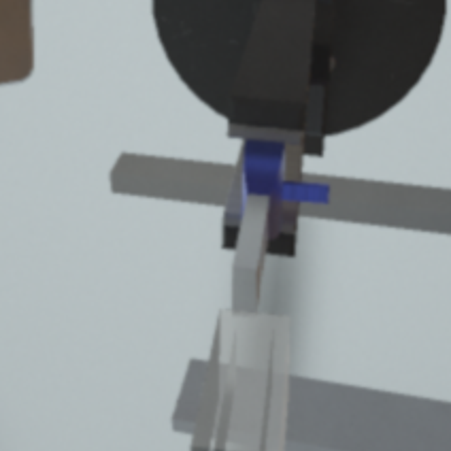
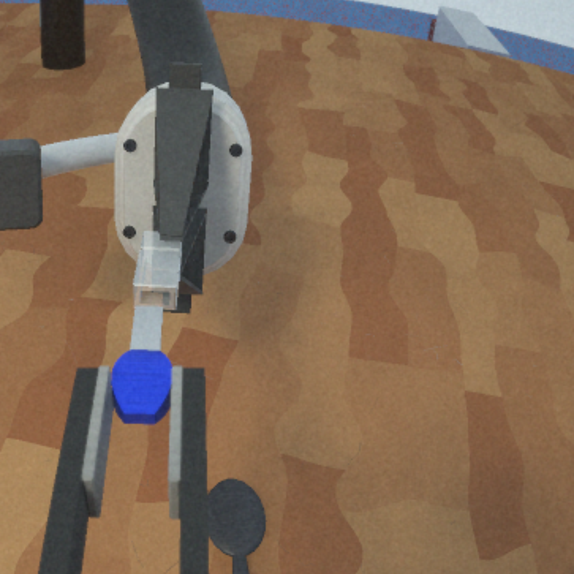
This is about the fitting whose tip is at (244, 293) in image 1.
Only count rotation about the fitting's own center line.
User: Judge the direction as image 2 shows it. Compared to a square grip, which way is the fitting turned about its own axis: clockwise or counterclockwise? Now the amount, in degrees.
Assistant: clockwise, 1.6 deg
